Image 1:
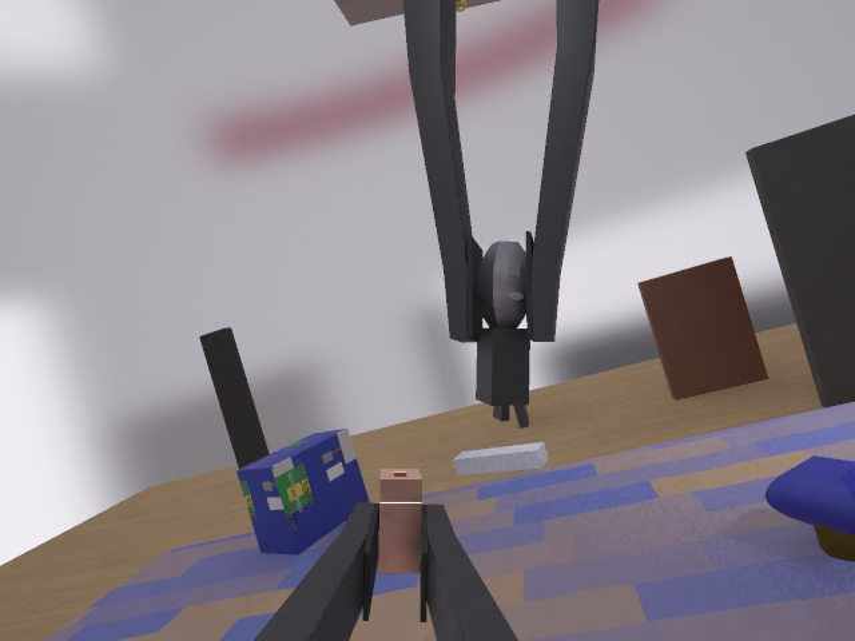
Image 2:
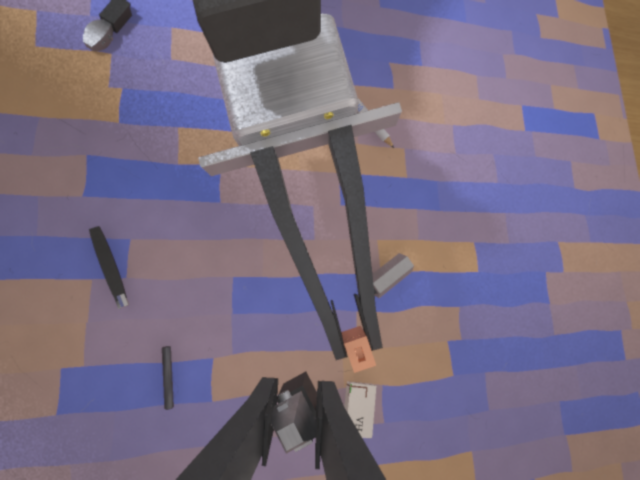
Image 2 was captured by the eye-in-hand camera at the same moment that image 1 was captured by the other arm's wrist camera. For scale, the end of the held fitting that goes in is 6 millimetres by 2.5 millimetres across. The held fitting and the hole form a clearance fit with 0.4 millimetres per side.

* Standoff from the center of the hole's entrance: 15.3 mm
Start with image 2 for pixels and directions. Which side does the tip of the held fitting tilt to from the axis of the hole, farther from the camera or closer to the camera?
Farther
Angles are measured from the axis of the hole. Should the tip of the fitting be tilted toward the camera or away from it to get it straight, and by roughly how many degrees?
Toward the camera, 5°
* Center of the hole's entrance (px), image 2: (360, 354)
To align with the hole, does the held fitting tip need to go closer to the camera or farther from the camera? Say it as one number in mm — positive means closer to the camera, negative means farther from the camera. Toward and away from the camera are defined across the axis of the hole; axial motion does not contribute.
6.5
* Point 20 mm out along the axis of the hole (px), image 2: (365, 368)
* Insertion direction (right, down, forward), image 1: [-0.02, 0.99, -0.10]
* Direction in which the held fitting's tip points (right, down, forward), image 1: [-0.02, 1.00, -0.01]
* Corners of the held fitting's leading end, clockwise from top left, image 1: (493, 417), (501, 417), (509, 420), (501, 421)
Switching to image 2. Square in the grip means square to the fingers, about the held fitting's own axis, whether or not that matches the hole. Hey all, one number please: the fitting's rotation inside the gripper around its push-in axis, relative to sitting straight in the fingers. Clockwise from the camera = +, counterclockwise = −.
-32°
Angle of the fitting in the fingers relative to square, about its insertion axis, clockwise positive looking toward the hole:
-32°
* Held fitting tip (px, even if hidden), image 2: (302, 387)
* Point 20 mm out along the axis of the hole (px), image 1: (401, 401)
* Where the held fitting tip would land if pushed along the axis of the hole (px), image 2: (303, 374)
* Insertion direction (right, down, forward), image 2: [0.01, 0.01, 1.00]
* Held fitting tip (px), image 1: (501, 419)
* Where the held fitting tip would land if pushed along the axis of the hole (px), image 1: (501, 473)
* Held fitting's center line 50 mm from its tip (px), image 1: (504, 245)
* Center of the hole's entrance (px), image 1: (400, 474)
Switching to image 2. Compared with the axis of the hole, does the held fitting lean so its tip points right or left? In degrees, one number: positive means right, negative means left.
1
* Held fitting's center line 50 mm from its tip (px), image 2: (290, 435)
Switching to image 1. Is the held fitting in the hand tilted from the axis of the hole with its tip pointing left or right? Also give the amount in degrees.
Left, 1°
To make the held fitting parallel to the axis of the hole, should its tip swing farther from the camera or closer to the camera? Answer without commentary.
Closer
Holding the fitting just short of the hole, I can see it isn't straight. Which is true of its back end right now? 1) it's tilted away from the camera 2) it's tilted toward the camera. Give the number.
2
